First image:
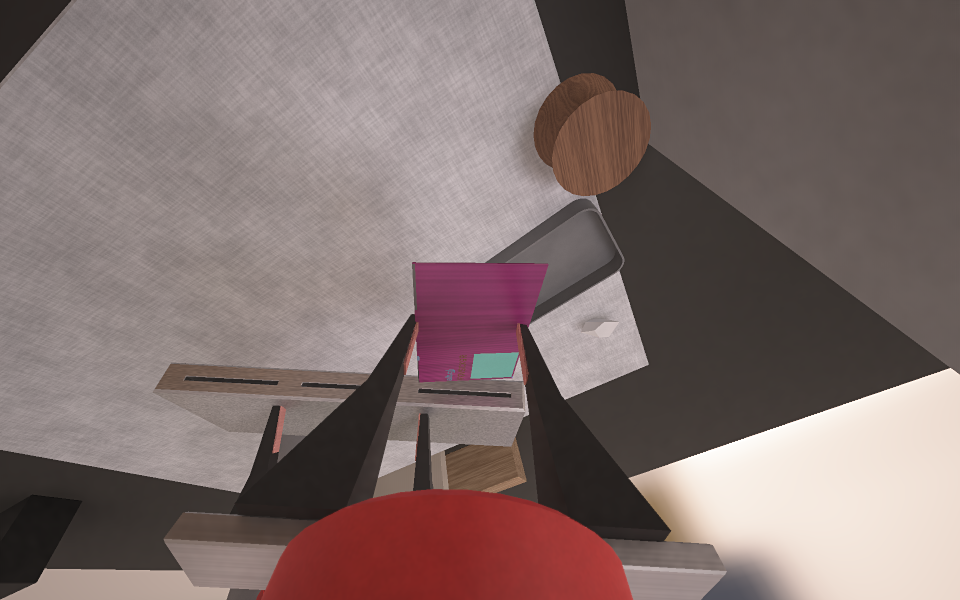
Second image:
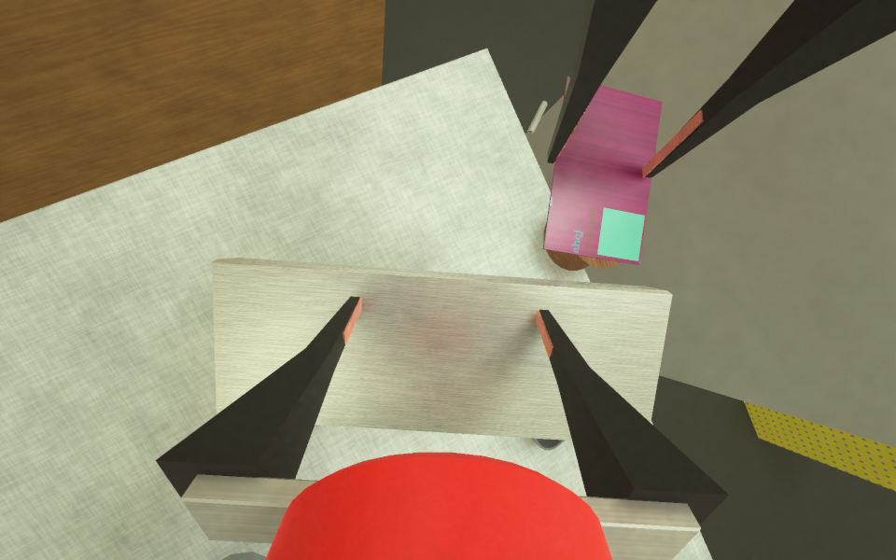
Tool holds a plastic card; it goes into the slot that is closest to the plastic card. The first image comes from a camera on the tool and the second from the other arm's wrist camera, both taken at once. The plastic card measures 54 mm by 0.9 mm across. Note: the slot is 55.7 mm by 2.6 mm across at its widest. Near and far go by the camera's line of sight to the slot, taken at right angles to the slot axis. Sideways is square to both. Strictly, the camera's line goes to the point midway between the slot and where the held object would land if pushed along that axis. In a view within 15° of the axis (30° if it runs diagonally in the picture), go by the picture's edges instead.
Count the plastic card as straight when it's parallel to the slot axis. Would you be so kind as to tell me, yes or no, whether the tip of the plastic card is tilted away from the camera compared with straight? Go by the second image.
No
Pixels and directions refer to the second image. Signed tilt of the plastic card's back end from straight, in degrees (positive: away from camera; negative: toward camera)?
+8°
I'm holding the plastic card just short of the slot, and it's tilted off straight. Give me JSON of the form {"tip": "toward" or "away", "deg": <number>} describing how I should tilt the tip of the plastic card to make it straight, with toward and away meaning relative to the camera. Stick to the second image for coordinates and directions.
{"tip": "away", "deg": 8}
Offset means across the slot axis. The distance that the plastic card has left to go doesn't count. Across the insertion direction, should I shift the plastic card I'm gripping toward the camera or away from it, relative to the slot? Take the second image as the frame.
I should shift it toward the camera.
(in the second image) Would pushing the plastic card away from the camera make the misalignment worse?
Yes
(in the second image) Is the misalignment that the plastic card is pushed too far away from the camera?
Yes
